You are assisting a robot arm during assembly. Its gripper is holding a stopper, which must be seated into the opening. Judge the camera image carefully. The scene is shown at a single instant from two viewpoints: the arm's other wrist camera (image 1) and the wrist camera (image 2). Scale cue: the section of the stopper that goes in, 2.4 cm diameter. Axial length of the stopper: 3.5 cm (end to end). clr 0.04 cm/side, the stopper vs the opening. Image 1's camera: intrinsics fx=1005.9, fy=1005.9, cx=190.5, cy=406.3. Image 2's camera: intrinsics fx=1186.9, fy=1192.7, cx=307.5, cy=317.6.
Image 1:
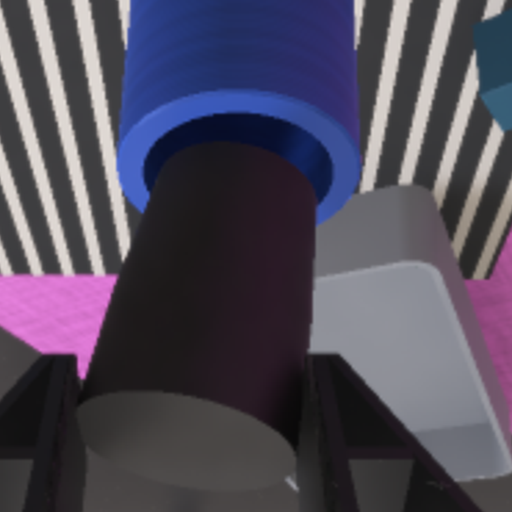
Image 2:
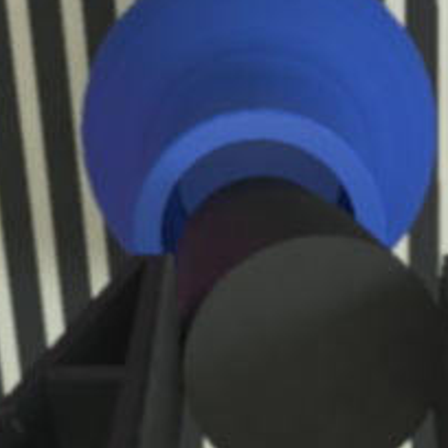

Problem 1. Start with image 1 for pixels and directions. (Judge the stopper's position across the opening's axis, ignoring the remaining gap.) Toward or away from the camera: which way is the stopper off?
Toward the camera

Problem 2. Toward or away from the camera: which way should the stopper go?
Away from the camera

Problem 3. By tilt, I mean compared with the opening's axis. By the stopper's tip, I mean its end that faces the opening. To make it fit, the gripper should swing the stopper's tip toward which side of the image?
Left
